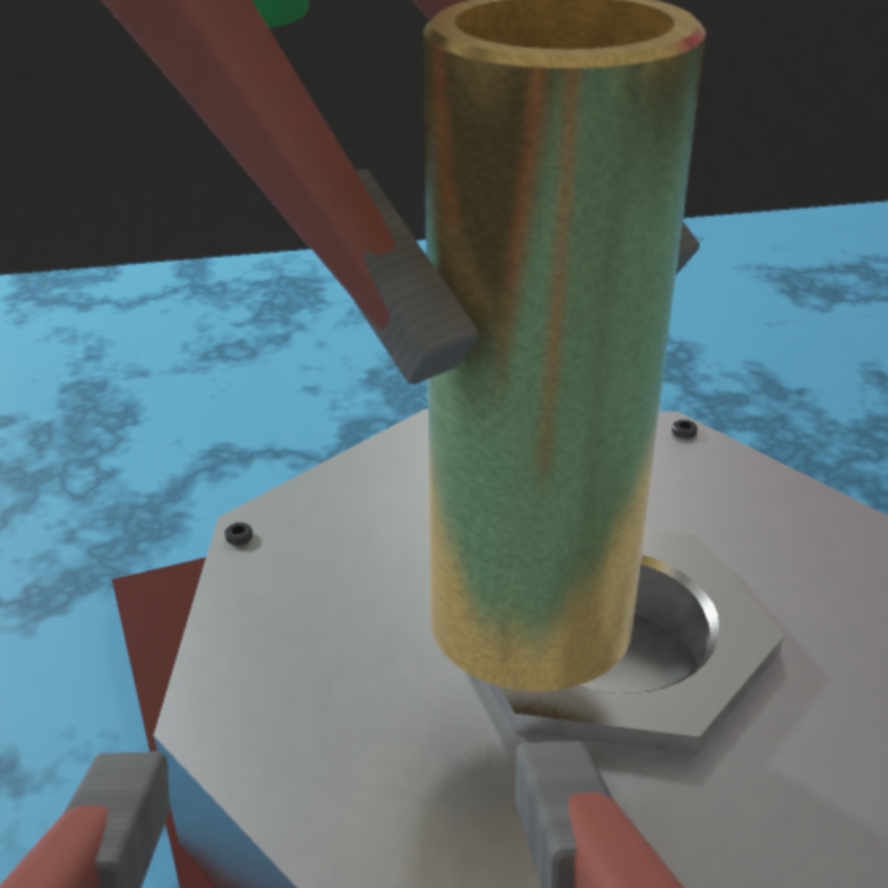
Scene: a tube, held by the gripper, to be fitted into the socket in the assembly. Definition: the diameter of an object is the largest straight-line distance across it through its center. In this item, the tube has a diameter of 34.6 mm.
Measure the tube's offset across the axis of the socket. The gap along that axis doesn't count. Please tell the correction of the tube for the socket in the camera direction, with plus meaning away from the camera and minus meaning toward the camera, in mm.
+19 mm
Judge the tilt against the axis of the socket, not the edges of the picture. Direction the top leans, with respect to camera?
Away from the camera.
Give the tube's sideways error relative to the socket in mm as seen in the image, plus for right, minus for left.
-15 mm
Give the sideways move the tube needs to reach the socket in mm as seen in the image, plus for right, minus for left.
+15 mm
